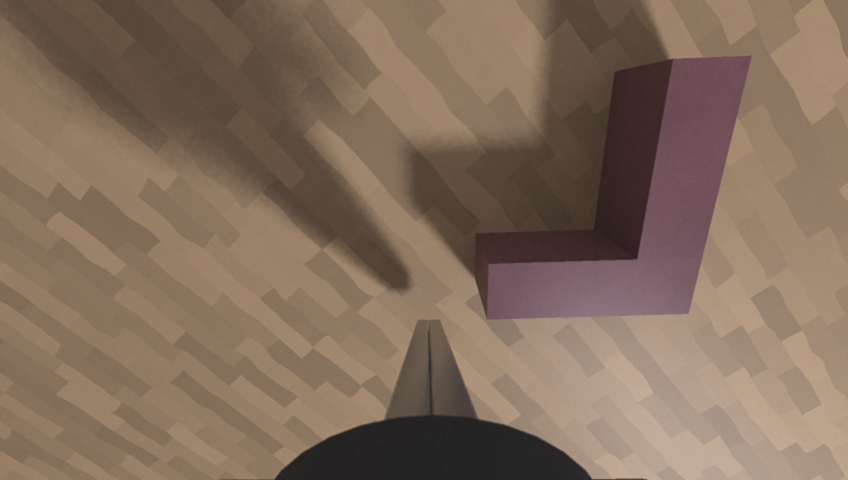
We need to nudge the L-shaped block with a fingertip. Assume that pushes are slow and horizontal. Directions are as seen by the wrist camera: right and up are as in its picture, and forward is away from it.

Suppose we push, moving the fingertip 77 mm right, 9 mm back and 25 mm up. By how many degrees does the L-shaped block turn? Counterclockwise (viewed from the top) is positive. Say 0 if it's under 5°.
0
